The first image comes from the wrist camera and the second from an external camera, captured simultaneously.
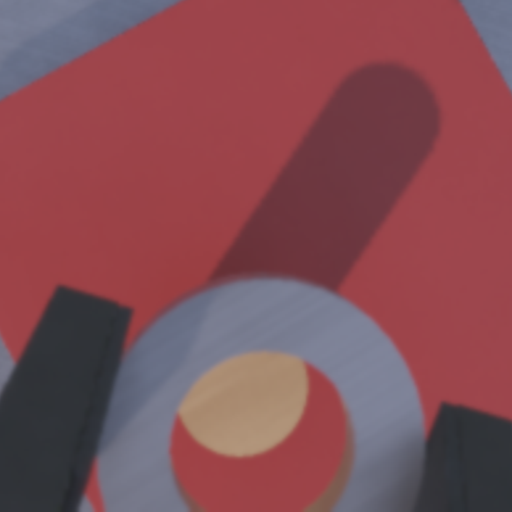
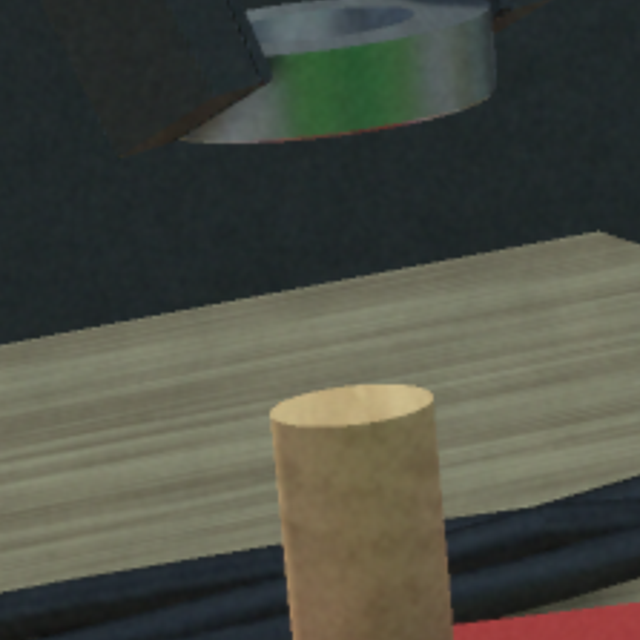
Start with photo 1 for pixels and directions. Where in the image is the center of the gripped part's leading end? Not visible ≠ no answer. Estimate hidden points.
x=257, y=432

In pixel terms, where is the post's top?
x=241, y=387

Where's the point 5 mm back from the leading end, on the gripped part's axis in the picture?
x=261, y=443

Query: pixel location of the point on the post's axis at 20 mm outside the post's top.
x=254, y=423

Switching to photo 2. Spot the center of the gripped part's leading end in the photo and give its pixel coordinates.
x=324, y=108

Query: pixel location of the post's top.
x=351, y=405

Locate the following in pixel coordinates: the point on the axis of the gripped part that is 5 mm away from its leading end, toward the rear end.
x=318, y=45

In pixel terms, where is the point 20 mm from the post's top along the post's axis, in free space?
x=329, y=165

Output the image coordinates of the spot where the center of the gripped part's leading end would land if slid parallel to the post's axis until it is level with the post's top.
x=351, y=405

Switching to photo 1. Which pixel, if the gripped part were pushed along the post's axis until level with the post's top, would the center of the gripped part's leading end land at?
x=241, y=387

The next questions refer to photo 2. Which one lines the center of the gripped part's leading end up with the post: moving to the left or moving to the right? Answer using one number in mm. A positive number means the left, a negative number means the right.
0.0

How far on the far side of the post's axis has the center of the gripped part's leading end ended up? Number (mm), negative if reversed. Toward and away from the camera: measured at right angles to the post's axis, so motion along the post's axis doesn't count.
0.0

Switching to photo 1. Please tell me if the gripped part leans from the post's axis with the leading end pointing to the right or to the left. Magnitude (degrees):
0°
